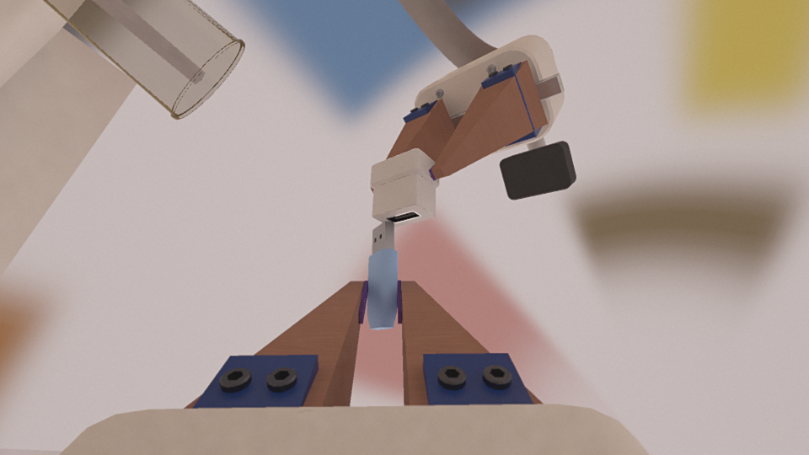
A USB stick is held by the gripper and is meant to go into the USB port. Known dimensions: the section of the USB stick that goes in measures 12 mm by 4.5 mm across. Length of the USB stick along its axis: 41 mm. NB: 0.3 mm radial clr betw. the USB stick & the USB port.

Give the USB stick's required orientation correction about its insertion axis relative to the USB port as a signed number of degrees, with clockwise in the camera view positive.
25°

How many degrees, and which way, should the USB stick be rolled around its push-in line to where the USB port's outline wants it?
25° clockwise.

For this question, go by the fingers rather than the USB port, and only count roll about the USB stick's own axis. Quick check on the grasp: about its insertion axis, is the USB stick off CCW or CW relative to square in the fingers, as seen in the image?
CW

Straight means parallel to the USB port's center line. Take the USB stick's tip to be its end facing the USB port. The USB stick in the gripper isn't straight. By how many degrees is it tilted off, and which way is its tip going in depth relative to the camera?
2°, tip toward the camera

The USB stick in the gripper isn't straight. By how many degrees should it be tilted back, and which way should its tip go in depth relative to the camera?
2°, tip away from the camera

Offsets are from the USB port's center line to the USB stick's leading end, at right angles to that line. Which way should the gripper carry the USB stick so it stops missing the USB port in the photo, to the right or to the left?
It should carry it to the right.

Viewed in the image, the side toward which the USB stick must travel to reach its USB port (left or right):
Right

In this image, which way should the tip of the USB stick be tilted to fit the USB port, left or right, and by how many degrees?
Right, 2 degrees

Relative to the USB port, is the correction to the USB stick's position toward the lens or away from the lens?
Toward the lens
